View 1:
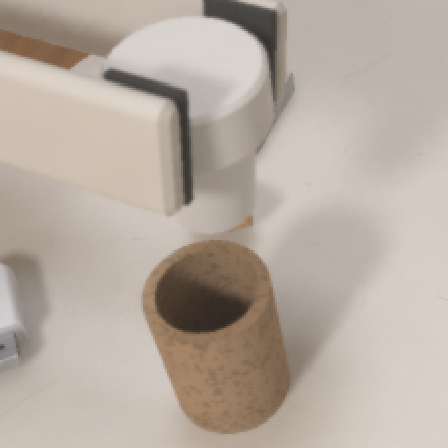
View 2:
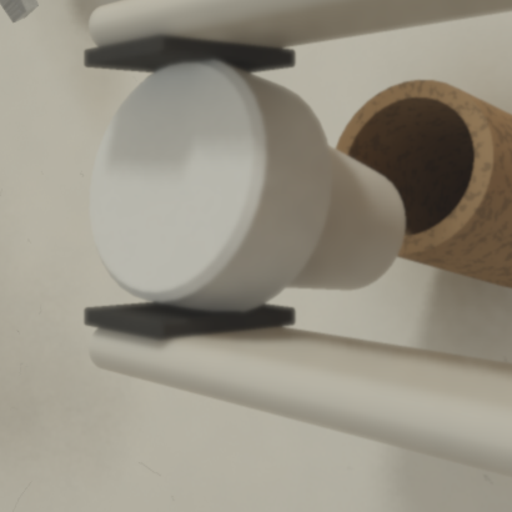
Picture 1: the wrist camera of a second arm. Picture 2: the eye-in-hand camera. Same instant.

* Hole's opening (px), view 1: [206, 290]
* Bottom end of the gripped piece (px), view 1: [213, 201]
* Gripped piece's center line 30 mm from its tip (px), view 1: [189, 96]
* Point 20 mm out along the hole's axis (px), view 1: [188, 231]
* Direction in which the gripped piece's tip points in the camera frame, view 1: [0.02, 0.65, 0.76]
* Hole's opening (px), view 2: [405, 166]
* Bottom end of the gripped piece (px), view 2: [350, 229]
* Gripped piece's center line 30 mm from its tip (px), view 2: [206, 188]
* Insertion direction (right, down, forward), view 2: [0.79, 0.20, 0.58]
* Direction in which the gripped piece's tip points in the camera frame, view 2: [0.81, 0.20, 0.56]
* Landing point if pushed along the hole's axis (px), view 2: [407, 245]
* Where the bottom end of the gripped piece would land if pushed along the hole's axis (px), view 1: [224, 245]
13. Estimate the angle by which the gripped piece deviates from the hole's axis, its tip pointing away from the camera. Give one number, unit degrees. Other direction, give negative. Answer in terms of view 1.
0.9
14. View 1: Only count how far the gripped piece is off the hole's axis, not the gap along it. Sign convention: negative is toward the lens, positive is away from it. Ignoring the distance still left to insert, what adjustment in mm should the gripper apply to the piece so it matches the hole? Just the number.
-11.2
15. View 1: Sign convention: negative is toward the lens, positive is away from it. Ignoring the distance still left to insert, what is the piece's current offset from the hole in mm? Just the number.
11.2
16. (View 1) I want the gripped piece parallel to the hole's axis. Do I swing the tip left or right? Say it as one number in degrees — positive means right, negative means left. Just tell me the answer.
1.2
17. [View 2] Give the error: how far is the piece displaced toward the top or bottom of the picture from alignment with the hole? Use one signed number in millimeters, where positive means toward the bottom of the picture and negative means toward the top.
+11.8 mm
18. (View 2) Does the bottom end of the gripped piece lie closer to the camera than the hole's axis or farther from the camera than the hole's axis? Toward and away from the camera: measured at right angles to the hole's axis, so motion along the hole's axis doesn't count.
Closer
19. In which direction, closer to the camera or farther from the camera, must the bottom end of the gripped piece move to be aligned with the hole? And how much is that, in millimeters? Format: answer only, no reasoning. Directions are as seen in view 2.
Farther, 5.4 mm
